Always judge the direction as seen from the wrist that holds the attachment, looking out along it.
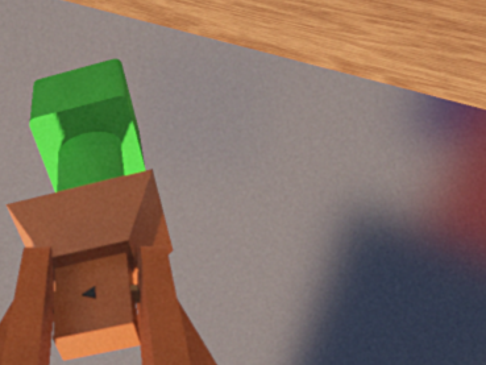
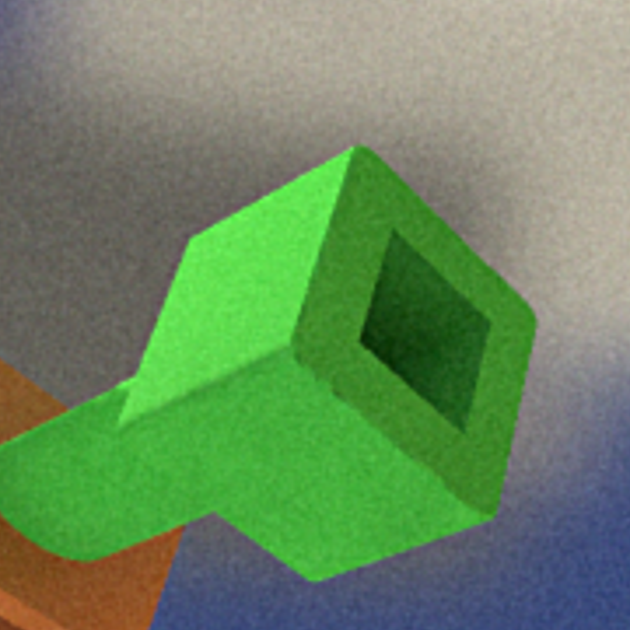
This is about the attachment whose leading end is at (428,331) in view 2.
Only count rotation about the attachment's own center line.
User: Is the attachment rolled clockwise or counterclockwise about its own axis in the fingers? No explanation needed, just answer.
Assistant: counterclockwise
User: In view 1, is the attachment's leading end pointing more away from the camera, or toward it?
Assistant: away
